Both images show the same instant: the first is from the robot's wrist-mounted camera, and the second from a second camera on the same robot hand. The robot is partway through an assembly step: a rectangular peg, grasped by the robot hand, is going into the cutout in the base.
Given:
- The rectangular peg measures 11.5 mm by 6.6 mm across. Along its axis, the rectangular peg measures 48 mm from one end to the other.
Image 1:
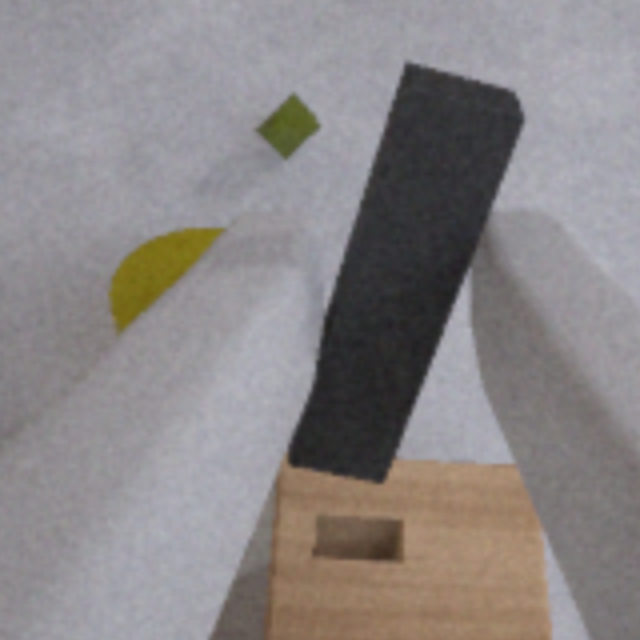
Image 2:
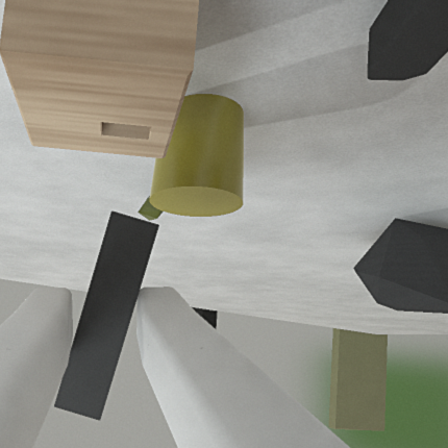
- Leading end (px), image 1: (335, 457)
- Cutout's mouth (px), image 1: (357, 537)
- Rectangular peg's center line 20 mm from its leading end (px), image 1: (382, 323)
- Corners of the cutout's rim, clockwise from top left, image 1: (314, 513), (401, 518), (401, 561), (312, 556)
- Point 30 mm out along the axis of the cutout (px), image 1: (376, 395)
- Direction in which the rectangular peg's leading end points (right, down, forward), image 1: [-0.29, 0.83, 0.47]
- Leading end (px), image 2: (135, 218)
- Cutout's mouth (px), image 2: (125, 131)
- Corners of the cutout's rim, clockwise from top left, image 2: (101, 122), (151, 127), (148, 140), (101, 136)
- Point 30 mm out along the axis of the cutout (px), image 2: (114, 249)
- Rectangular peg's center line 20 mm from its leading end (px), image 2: (110, 300)
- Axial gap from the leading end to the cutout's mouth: 23.1 mm
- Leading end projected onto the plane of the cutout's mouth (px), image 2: (143, 125)
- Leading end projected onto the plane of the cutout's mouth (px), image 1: (326, 560)
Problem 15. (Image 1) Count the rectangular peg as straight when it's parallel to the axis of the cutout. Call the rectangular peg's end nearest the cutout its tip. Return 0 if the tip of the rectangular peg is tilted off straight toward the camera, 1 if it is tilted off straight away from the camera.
0
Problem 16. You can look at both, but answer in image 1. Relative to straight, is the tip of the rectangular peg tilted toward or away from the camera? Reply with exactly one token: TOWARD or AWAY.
TOWARD
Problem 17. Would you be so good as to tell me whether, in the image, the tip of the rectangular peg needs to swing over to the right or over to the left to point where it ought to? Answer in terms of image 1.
It needs to swing 10° over to the right.
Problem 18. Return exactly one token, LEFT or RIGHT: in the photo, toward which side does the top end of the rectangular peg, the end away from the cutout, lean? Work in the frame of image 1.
RIGHT
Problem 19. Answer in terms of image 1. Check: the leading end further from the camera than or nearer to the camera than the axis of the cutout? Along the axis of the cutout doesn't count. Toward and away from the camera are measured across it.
Nearer
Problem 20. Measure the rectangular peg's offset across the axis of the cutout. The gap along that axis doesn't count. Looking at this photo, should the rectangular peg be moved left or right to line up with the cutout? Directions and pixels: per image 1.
It should be moved right.
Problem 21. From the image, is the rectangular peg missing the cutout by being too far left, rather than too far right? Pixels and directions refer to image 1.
Yes
